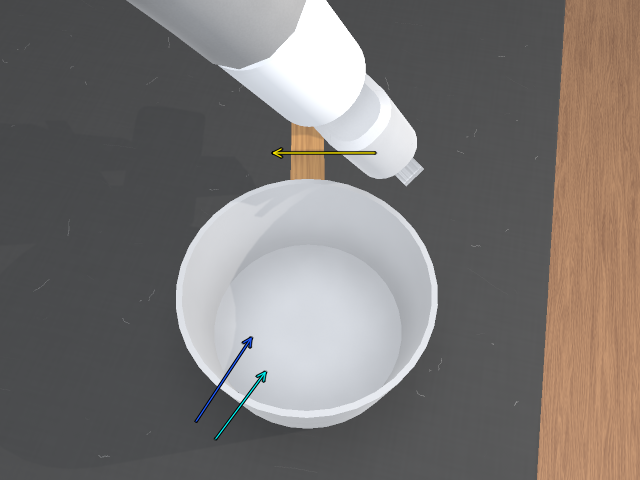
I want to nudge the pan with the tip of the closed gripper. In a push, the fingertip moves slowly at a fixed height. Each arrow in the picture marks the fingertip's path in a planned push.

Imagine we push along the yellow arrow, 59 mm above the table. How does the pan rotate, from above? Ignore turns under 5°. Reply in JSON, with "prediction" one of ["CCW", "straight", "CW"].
{"prediction": "CCW"}
